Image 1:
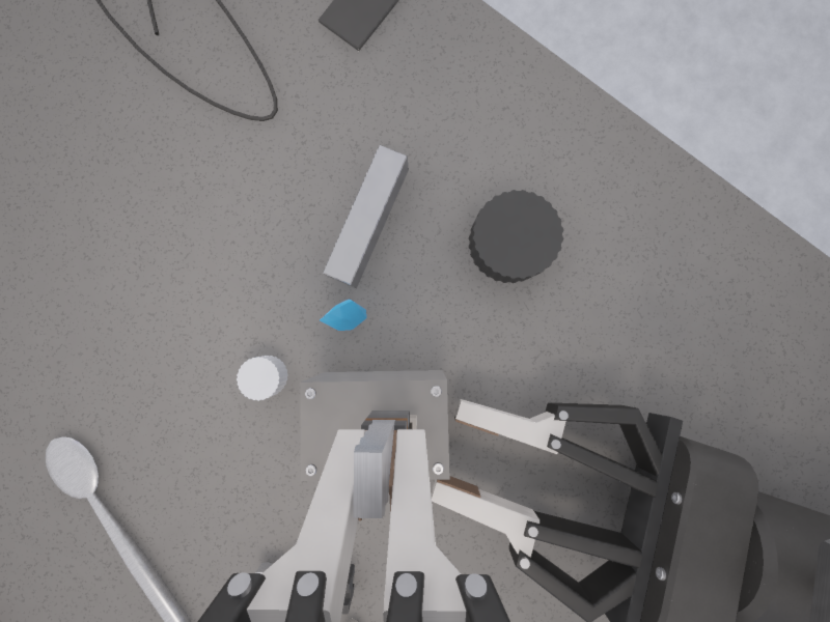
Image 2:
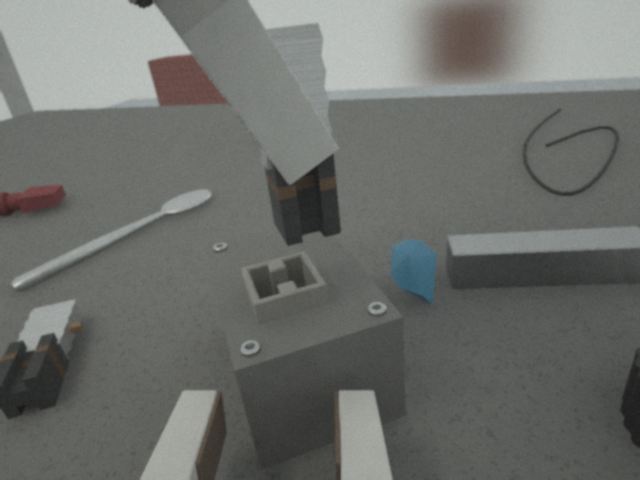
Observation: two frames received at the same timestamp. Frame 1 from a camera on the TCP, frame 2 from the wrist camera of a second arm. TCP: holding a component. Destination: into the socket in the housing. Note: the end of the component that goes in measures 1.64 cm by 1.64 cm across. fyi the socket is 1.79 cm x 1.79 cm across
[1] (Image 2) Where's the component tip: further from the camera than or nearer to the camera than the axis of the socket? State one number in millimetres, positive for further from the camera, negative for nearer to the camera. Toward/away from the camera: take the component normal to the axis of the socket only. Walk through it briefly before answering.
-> Image 2: tip at [306, 229], socket at [281, 275]
Image 1: tip at [391, 429], socket at [394, 442]
Let g be the gap along the axis, d the offset away from image 2's camera, and s the offset to the right in image 2
s ≈ 9.7 mm
In image 2 it looks 12.1 mm out along the axis: 0.85 g + 0.53 d - 0.02 s = 12.1
In image 1 it looks -2.6 mm across the axis (right is positive): -1.0 d - 0.07 s = -2.6
Solving: g = 13.3 mm, d = 1.9 mm
Answer: 1.9

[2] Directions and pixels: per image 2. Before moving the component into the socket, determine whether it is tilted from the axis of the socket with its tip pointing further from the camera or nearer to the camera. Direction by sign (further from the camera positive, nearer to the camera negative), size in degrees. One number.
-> -2

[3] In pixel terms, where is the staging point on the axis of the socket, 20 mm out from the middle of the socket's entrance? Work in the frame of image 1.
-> [390, 458]

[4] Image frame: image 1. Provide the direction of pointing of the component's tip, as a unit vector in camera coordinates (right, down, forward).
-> [0.05, 0.06, 1.00]

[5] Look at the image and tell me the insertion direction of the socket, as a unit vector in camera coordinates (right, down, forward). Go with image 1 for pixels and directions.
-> [0.03, 0.05, 1.00]

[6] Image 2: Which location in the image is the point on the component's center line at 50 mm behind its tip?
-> [282, 50]

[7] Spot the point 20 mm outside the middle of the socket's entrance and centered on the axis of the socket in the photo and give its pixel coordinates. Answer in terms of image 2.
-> [271, 217]

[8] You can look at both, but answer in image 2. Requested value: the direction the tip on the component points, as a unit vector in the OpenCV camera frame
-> [0.11, 0.89, 0.45]

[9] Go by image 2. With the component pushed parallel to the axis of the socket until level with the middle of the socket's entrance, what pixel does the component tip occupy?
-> [311, 266]

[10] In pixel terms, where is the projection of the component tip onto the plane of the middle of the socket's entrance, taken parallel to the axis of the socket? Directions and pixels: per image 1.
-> [393, 421]

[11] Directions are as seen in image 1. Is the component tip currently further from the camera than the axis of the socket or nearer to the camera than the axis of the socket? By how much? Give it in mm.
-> Nearer, 9.5 mm

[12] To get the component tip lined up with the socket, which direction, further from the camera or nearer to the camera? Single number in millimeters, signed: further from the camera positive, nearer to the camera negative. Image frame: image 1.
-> 9.5
